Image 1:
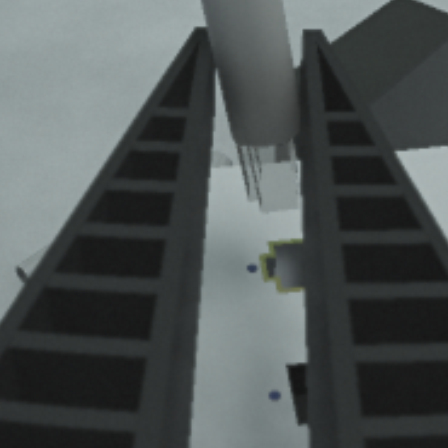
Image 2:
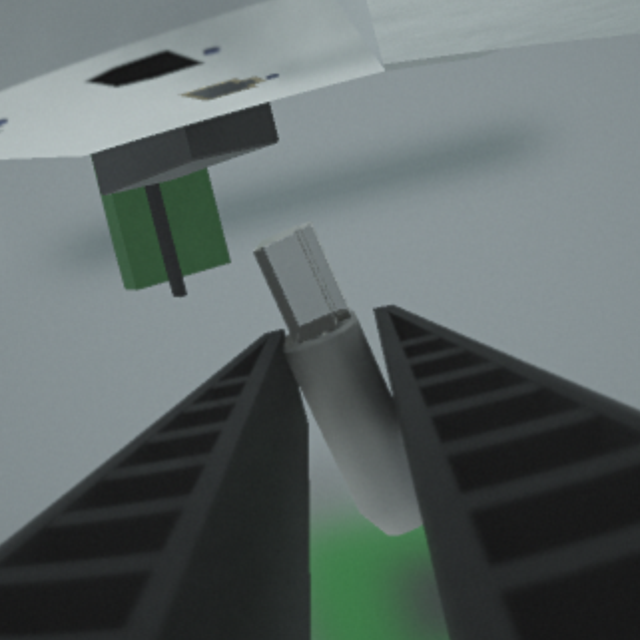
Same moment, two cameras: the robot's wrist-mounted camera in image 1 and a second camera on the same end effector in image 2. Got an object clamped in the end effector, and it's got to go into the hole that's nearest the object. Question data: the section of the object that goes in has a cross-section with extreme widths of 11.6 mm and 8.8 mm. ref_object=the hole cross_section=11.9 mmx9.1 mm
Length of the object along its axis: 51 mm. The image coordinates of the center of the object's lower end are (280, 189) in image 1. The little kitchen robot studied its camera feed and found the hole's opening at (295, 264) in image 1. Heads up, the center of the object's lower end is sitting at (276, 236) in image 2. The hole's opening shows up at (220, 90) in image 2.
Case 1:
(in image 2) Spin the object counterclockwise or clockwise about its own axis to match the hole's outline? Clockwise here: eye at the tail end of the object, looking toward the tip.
Counterclockwise
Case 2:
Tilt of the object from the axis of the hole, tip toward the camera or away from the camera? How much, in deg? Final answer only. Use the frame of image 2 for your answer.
1 degree toward
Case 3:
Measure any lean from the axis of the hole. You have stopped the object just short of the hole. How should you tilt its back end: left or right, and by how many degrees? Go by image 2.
Left, 10°
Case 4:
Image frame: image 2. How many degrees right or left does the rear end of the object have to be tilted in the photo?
10° left.
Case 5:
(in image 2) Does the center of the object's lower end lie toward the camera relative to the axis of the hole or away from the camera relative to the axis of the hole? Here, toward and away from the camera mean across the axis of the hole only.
Toward
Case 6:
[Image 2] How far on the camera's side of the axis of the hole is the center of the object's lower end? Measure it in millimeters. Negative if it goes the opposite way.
+4.2
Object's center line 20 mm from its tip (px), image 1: (261, 97)
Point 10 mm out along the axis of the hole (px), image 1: (296, 229)
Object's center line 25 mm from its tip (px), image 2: (344, 385)
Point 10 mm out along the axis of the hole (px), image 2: (235, 152)
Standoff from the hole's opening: 23.7 mm
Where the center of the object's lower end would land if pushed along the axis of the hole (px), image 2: (238, 81)
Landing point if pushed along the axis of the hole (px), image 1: (277, 279)
